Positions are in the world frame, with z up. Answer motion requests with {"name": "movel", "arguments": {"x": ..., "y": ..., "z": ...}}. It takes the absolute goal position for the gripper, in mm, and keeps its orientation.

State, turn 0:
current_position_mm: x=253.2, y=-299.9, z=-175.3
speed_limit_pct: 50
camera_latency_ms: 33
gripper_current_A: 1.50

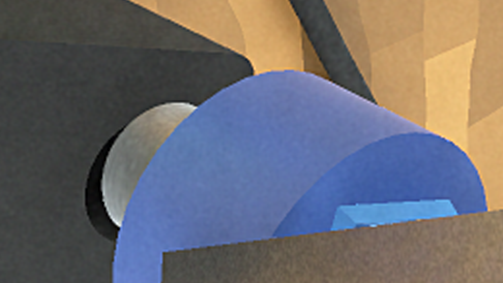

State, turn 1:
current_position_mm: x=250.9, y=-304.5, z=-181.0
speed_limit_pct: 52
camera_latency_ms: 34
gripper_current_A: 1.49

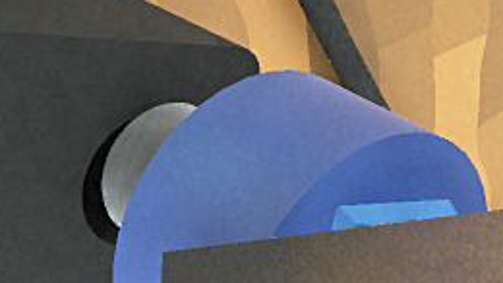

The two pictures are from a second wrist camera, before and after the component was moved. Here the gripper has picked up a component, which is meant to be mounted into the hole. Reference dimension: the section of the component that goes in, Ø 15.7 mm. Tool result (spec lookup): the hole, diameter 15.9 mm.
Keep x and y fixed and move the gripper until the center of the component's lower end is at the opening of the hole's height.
{"name": "movel", "arguments": {"x": 250.9, "y": -304.5, "z": -182.5}}

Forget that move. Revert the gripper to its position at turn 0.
{"name": "movel", "arguments": {"x": 253.2, "y": -299.9, "z": -175.3}}
